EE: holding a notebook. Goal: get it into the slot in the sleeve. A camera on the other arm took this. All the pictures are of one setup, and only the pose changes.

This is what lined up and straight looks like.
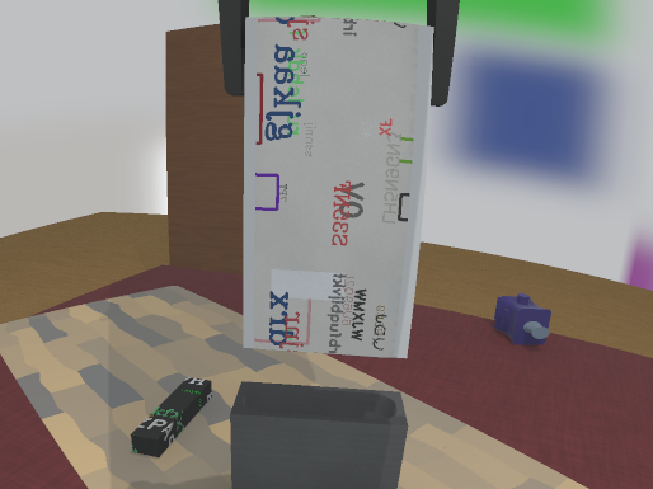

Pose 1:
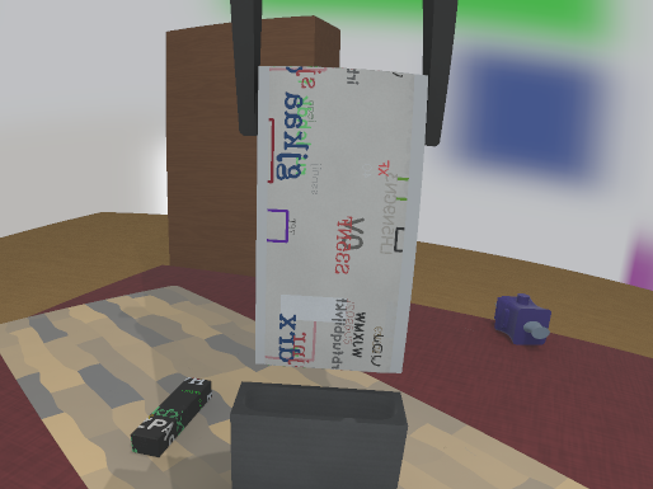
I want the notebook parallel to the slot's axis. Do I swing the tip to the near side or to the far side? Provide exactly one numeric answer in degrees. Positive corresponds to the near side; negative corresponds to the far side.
0

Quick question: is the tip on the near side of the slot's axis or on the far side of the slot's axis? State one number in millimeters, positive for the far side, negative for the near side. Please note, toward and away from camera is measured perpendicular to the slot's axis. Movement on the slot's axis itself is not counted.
19.7
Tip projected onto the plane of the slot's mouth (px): (325, 382)

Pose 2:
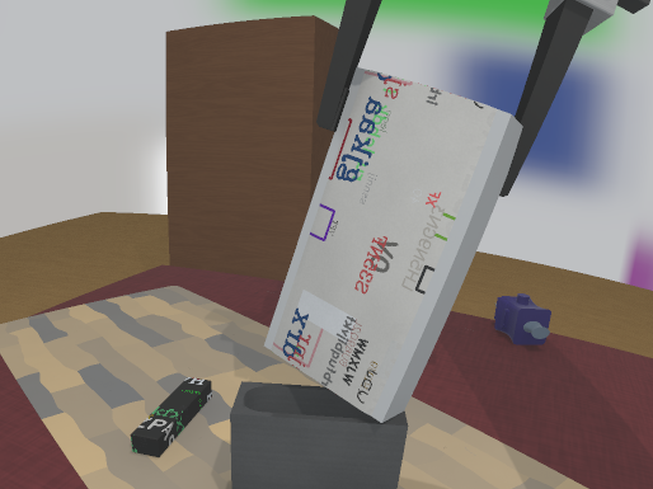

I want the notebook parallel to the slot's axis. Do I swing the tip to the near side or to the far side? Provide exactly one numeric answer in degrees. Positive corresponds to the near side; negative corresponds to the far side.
0

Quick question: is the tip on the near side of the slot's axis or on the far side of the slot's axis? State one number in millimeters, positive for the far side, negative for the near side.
6.6
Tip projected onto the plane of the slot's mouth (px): (330, 395)

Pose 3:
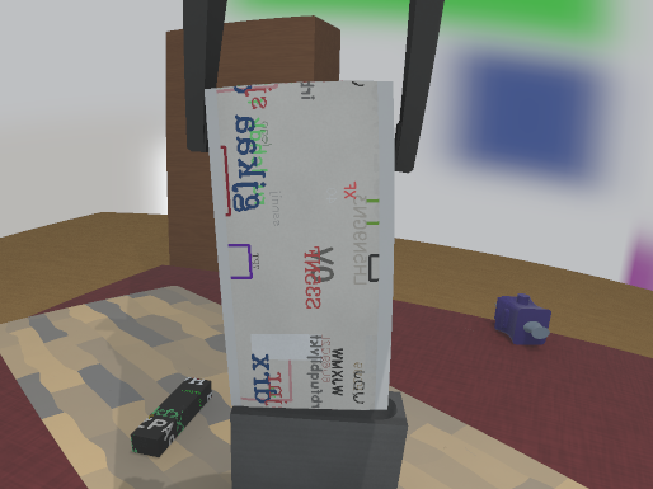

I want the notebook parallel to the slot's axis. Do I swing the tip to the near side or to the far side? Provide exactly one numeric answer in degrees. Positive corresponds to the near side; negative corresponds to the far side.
1

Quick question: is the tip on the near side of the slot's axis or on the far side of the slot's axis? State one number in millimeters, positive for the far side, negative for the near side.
-0.9
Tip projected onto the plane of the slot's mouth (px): (308, 402)

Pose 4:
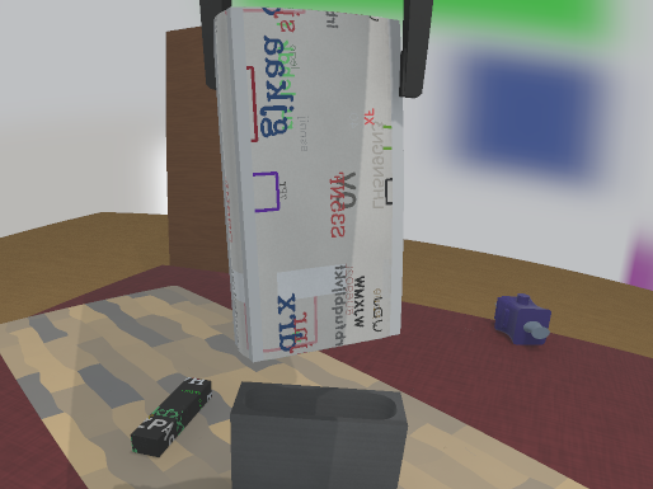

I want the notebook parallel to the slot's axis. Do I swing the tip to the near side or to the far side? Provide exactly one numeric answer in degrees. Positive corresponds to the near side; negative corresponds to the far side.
0

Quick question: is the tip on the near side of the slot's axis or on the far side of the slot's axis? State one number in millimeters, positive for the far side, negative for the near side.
-1.9
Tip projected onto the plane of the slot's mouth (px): (313, 403)

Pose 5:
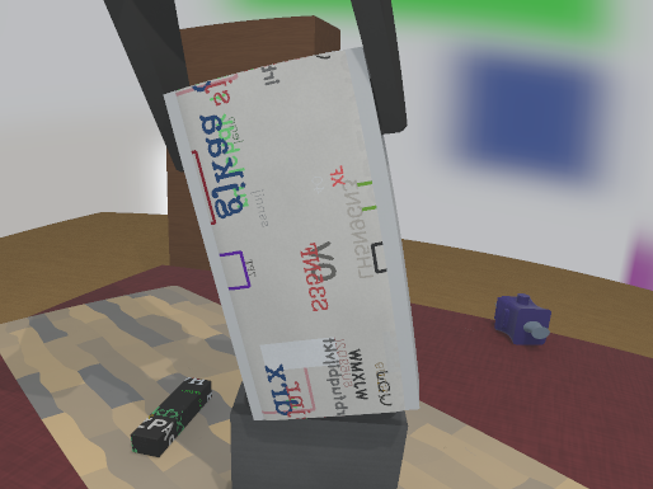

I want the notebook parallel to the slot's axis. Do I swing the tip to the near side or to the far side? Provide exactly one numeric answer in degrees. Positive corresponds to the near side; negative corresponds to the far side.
4

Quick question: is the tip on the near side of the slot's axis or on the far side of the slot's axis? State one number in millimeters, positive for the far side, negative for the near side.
-15.7
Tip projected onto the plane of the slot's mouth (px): (334, 422)

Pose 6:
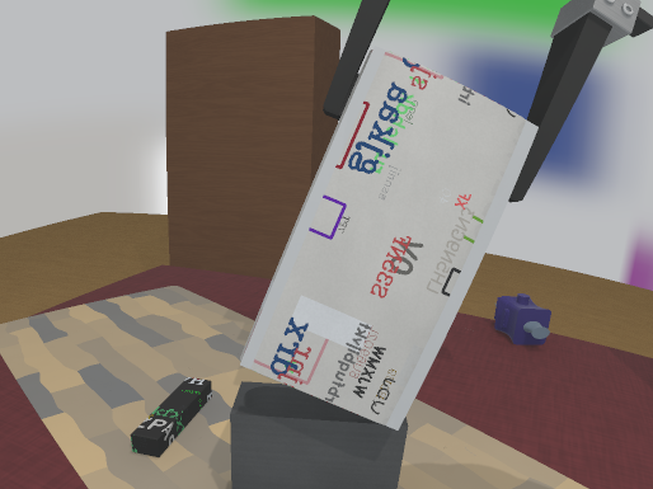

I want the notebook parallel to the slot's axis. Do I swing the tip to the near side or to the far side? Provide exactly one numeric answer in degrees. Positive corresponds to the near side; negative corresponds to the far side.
-9

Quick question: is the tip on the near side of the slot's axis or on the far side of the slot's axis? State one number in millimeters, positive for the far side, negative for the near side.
-17.3
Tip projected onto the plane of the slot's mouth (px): (316, 422)
